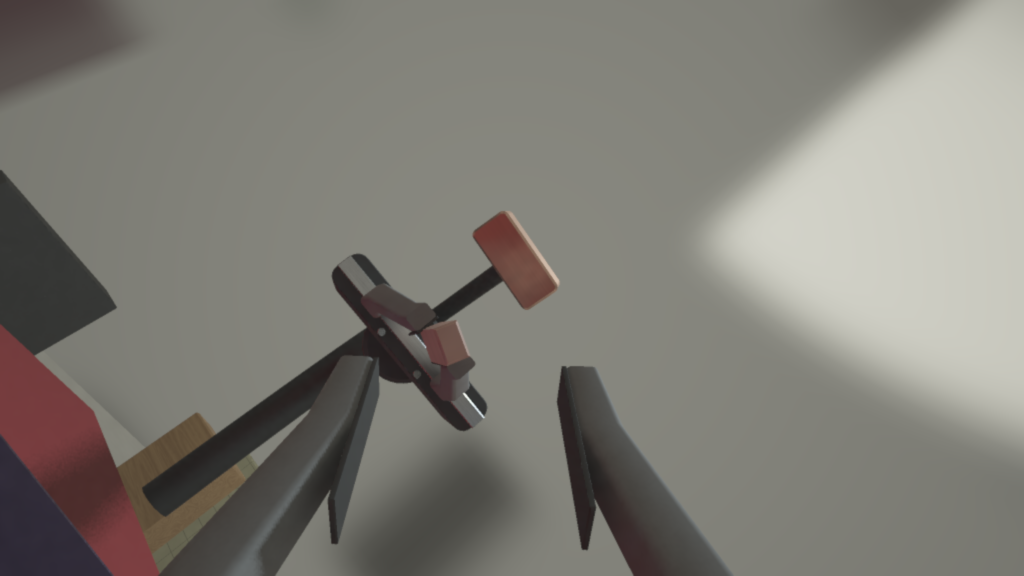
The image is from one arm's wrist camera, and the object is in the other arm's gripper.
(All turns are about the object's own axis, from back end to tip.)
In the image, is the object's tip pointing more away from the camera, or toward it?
toward

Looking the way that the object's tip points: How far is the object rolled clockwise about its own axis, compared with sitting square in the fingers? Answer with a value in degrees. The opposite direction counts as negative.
-18.8

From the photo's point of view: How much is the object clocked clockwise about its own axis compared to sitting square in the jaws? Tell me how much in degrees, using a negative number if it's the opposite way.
18.8

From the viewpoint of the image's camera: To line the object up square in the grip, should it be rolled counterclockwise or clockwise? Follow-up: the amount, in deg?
18.8° counterclockwise

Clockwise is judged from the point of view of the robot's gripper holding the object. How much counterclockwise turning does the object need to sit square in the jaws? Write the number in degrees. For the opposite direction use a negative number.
-18.8
